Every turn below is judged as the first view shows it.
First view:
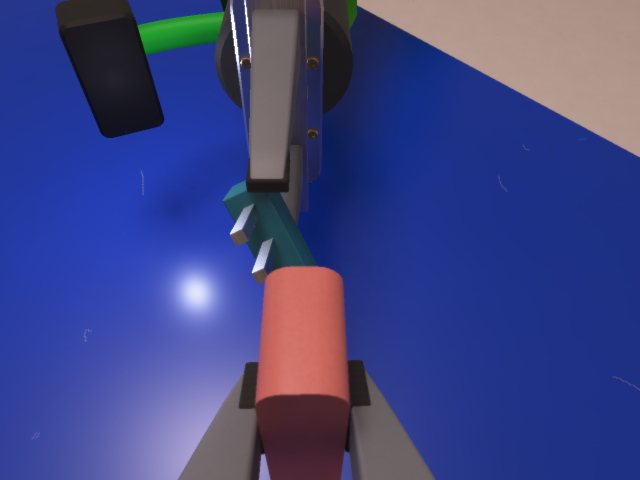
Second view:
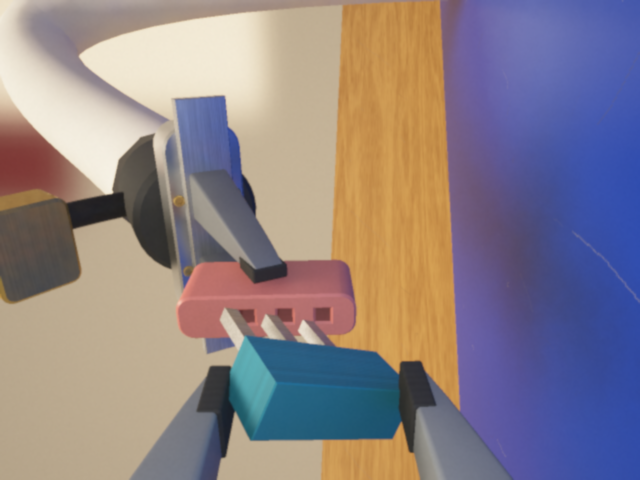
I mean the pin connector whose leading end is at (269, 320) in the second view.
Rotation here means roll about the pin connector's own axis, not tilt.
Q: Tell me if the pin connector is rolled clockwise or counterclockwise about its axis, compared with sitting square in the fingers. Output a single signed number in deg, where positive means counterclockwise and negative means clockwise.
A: 26
